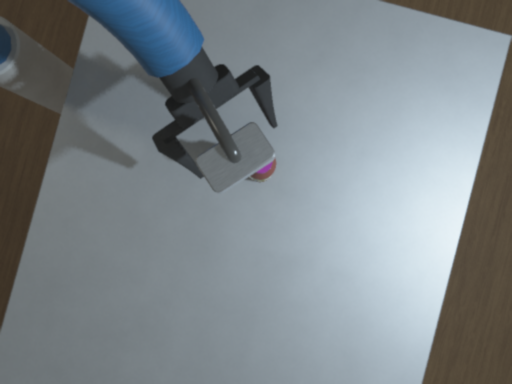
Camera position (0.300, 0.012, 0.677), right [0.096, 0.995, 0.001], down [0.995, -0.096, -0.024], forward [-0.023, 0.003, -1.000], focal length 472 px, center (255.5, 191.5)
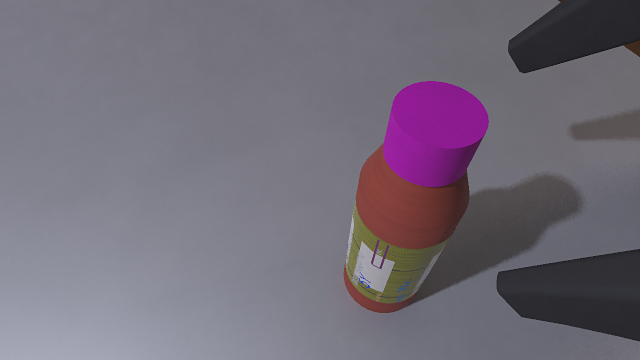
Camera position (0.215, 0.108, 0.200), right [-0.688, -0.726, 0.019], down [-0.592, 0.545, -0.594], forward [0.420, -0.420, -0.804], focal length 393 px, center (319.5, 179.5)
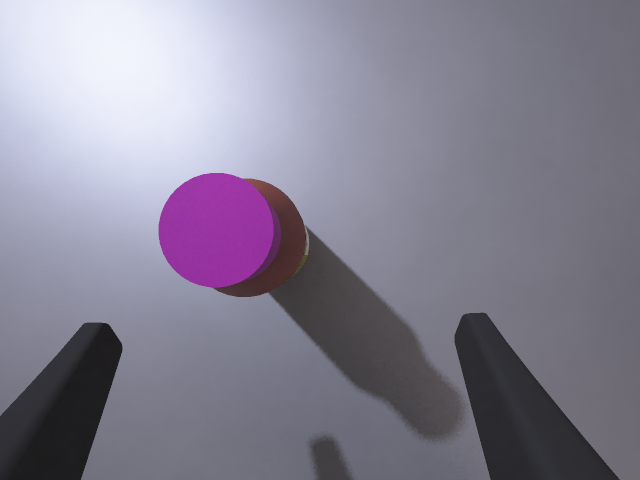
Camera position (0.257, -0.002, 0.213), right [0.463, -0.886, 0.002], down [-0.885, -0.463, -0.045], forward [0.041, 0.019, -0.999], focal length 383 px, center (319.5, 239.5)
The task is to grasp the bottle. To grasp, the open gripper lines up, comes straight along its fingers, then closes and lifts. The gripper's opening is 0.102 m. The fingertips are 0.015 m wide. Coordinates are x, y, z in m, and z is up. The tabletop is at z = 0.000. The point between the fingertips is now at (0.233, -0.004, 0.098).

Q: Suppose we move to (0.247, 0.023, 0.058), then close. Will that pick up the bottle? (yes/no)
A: yes

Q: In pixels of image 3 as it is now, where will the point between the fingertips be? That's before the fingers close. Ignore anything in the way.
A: (253, 250)

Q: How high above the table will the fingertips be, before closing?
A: 0.058 m
